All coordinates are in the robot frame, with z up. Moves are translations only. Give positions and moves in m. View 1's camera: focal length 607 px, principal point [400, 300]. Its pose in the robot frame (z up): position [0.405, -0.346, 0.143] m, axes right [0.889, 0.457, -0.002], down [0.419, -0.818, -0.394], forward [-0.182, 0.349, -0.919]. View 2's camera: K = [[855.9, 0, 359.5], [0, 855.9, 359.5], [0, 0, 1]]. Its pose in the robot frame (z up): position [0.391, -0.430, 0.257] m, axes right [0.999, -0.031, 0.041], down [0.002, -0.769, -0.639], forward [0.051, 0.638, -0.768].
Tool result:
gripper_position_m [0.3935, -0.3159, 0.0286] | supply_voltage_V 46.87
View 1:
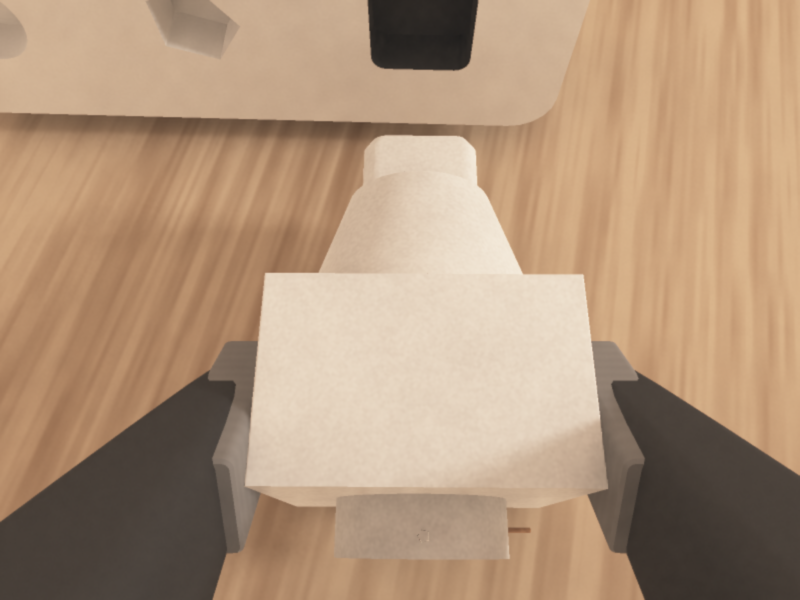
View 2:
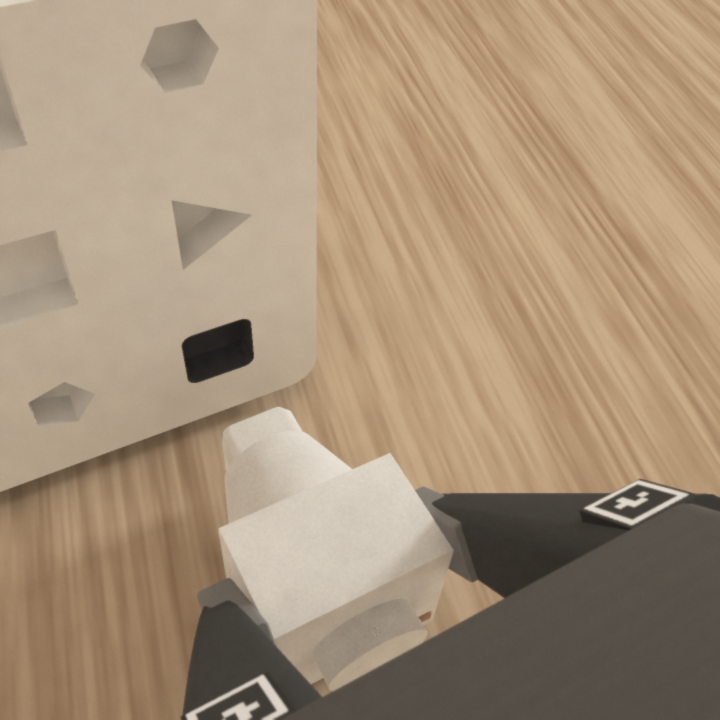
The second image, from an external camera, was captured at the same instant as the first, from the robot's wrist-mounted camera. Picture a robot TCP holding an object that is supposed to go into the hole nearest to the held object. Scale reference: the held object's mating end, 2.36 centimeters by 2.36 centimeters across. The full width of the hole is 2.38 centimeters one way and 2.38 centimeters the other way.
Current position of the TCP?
[0.3935, -0.3159, 0.0286]
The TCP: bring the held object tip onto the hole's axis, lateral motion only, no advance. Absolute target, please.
[0.3932, -0.3160, 0.0405]
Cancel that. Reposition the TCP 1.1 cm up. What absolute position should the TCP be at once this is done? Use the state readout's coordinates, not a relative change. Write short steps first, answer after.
Now at [0.3935, -0.3159, 0.0286]
Move by [0.0000, 0.0000, 0.0110]
x: 0.3935 + 0.0000 = 0.3935
y: -0.3159 + 0.0000 = -0.3159
z: 0.0286 + 0.0110 = 0.0396
So: [0.3935, -0.3159, 0.0396]
